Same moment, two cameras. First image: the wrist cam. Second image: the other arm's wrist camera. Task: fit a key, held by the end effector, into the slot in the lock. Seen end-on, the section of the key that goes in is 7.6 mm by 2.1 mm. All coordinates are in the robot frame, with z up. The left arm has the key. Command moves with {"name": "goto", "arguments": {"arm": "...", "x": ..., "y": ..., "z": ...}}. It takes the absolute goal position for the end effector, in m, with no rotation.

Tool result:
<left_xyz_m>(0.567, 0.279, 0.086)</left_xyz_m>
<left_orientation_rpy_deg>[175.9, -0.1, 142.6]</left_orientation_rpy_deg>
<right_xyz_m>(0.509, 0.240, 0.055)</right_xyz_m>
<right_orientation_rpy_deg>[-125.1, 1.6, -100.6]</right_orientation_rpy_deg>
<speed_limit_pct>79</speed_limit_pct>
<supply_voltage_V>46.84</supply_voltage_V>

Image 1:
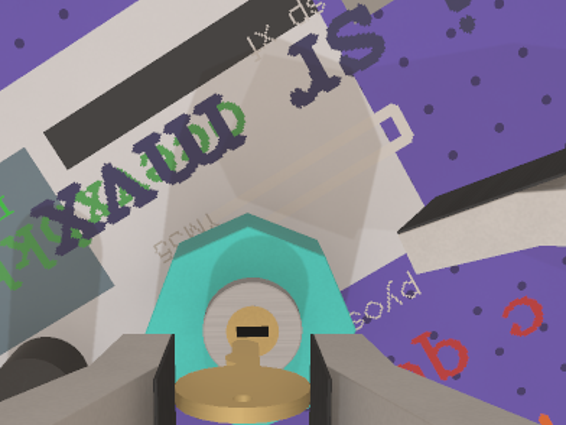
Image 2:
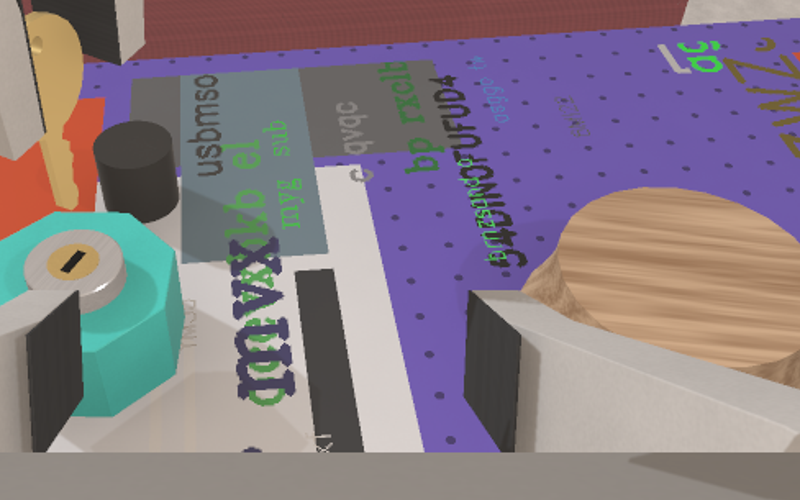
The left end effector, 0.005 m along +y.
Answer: {"name": "goto", "arguments": {"arm": "left", "x": 0.567, "y": 0.284, "z": 0.086}}
